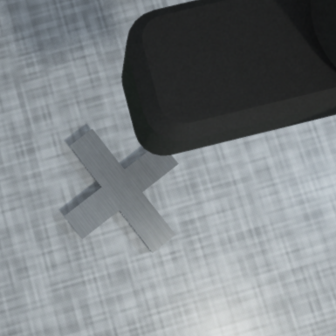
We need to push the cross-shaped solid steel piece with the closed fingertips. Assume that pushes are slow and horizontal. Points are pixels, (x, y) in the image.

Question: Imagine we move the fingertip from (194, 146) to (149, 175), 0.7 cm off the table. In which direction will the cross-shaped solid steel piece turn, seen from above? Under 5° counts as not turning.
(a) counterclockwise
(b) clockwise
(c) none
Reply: c
